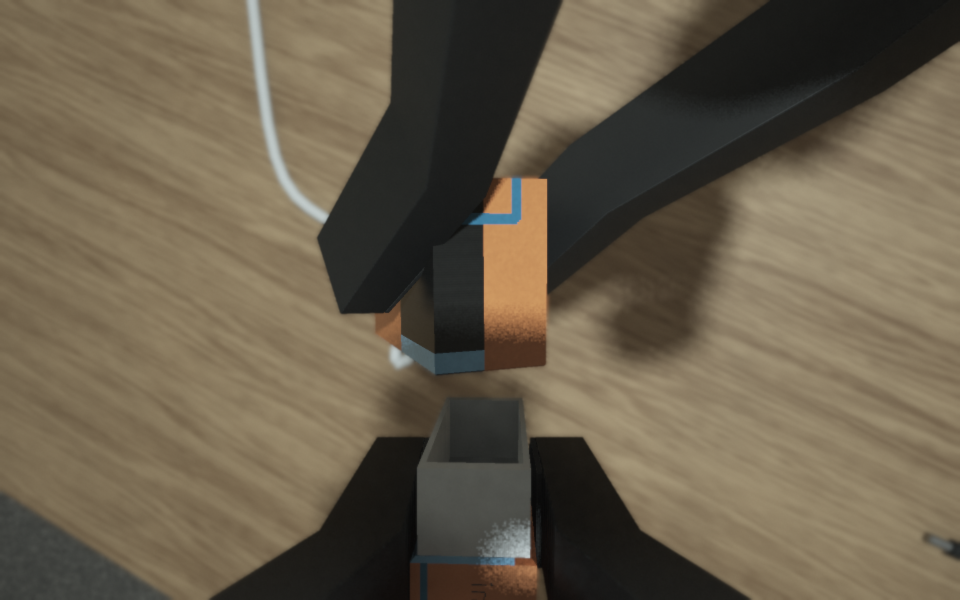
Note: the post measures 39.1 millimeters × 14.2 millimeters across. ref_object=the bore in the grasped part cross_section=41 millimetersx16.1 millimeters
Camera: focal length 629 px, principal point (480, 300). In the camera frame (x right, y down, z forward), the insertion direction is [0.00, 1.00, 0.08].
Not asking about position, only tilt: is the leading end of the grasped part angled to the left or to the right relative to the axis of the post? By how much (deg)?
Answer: 1° right
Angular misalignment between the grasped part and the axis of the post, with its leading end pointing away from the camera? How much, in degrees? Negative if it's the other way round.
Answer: +1
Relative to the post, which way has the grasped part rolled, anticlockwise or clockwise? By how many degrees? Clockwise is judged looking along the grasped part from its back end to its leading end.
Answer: 23° anticlockwise
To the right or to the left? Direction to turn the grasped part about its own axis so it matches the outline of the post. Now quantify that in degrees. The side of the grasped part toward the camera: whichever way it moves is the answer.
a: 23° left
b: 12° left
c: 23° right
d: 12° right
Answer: a
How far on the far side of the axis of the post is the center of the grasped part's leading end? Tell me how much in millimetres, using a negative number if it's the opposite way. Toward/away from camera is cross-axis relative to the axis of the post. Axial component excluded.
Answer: +18.7
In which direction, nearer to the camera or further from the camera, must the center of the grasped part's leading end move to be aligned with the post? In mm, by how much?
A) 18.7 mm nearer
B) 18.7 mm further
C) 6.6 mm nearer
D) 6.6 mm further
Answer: A
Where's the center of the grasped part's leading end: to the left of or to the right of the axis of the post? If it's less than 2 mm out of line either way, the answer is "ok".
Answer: Left
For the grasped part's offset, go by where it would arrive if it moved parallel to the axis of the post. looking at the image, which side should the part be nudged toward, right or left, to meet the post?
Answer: right
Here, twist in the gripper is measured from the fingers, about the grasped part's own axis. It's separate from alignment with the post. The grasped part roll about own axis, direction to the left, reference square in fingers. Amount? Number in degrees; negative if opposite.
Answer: +20
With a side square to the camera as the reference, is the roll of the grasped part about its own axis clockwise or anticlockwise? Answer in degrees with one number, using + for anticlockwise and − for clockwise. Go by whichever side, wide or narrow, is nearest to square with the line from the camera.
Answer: +18
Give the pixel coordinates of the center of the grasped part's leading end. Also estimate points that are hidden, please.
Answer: (448, 348)
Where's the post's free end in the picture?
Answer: (480, 426)
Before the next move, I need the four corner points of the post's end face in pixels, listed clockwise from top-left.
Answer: (446, 396), (522, 397), (531, 470), (416, 468)
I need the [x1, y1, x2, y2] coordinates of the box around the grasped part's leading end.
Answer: [375, 329, 546, 376]
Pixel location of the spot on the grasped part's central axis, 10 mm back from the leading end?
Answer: (447, 294)
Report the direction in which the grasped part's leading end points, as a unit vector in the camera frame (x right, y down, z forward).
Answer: [0.01, 1.00, 0.10]
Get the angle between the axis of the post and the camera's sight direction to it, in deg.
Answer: 74
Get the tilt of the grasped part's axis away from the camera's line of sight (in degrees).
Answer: 80
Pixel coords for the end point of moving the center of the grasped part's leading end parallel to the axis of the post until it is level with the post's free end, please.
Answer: (448, 398)
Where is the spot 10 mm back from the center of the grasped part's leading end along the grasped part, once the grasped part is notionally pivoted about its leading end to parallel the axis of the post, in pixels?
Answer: (448, 294)
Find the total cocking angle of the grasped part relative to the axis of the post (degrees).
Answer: 1
